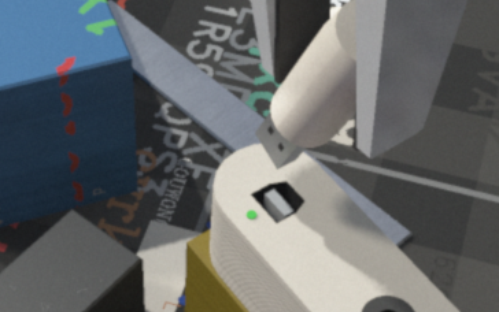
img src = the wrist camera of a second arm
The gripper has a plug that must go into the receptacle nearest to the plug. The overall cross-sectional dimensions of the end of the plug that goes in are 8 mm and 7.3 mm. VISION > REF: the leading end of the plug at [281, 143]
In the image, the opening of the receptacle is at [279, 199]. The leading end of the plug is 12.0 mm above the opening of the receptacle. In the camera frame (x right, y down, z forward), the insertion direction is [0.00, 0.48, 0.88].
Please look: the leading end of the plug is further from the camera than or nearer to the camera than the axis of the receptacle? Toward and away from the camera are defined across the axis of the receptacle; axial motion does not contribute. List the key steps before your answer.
Leading end at [281, 143], receptacle at [279, 199]
Gap along the axis ≈ 12.0 mm
Pushed straight in, it lands at [275, 185]
Its miss has a component of 13.3 px further from the camera
Scale that way ≈ 4.04 px/mm
Offset = 13.3 / 4.04 = 3.3 mm
Final answer: Further
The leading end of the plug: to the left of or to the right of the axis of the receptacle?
Left
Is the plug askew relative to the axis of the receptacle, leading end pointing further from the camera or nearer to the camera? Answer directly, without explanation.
Further
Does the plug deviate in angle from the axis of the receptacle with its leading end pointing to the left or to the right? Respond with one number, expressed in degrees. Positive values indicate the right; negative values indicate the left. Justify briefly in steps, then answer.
Leading end at [281, 143]
30 mm back along its center line: [346, 63]
If it were straight, that would be at [299, 14]
The difference has a component of 53.3 px to the right
At about 6.38 px/mm, that's 53.3 / 6.38 = 8.4 mm
Its top leans asin(8.4 / 30) = 16° that way, so its leading end points to the left
Final answer: -16
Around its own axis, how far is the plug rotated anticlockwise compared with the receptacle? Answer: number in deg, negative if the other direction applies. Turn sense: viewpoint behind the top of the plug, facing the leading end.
0
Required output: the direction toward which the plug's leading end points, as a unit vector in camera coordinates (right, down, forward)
[-0.23, 0.20, 0.95]
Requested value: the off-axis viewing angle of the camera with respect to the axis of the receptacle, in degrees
39°
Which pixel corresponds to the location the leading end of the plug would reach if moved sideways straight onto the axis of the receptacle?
[285, 158]
